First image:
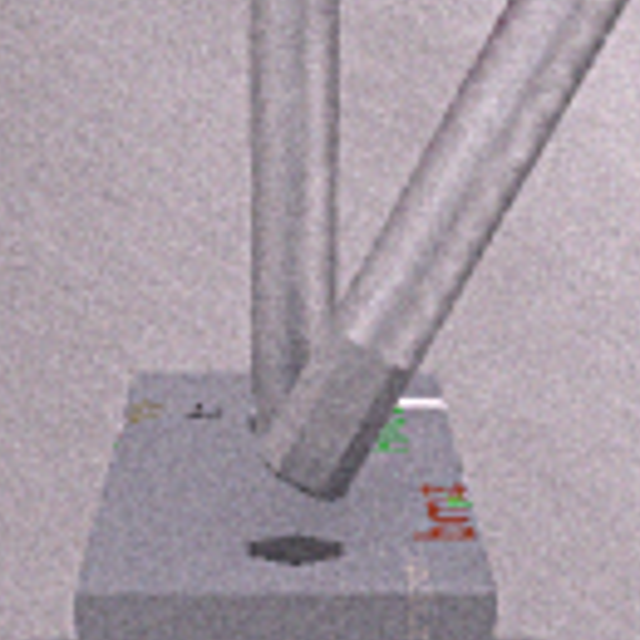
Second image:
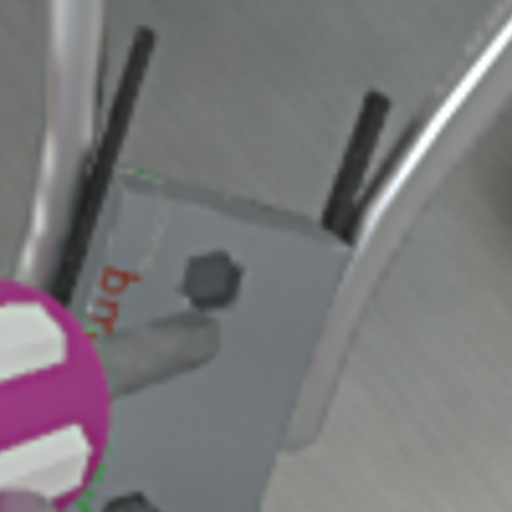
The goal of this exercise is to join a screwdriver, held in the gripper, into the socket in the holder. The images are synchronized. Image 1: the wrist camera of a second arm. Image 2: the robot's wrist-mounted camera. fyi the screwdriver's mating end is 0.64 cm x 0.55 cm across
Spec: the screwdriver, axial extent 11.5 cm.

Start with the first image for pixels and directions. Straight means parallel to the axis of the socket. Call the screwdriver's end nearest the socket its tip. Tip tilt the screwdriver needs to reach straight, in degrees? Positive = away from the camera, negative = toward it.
+4.4°
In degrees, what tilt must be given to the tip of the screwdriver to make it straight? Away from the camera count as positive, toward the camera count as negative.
+4.4°
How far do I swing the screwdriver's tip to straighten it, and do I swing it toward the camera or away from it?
4.4°, away from the camera
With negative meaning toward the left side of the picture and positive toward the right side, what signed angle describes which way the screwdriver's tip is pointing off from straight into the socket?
-28.9°
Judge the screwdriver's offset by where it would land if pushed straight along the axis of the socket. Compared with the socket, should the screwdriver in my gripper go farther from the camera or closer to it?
It should go closer to the camera.
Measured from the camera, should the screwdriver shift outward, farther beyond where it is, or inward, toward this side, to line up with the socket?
Inward
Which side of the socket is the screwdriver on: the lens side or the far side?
the far side
